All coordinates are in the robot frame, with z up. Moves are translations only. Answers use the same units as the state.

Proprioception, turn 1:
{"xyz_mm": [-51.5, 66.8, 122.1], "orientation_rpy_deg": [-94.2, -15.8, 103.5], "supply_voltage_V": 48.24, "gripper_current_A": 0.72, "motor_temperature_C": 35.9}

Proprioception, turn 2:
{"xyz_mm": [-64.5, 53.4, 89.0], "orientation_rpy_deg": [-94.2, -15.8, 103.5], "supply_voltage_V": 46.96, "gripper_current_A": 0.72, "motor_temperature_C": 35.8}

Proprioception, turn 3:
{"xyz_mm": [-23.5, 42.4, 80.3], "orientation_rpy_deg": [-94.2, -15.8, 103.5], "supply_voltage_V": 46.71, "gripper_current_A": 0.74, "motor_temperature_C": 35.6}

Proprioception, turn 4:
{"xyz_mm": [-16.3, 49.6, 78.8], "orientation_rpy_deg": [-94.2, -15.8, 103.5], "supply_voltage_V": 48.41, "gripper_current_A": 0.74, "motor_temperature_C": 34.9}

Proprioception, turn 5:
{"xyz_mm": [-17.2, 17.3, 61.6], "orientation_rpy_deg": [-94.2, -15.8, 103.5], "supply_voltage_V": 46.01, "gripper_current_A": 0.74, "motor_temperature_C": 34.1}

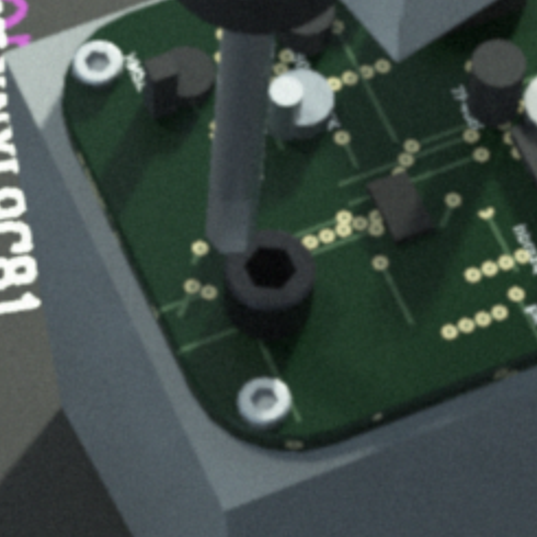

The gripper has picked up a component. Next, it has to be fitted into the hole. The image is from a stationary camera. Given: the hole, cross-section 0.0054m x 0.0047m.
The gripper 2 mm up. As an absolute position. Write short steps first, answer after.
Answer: Now at [-17.2, 17.3, 61.6]
Move by [0.0, 0.0, 2.0]
x: -17.2 + 0.0 = -17.2
y: 17.3 + 0.0 = 17.3
z: 61.6 + 2.0 = 63.6
So: [-17.2, 17.3, 63.6]
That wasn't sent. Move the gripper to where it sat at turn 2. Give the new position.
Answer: [-64.5, 53.4, 89.0]
